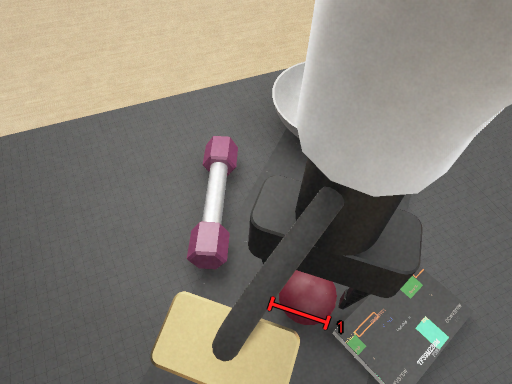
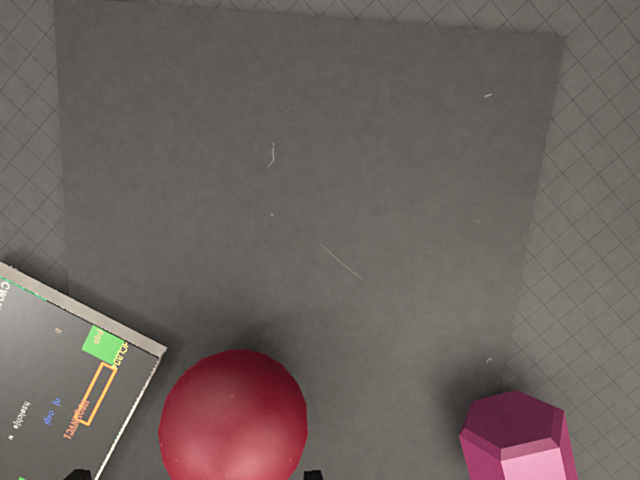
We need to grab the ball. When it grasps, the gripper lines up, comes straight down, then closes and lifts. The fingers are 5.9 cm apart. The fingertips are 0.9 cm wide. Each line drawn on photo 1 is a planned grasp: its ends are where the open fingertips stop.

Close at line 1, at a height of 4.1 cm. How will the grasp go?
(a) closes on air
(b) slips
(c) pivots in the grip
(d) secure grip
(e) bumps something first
b
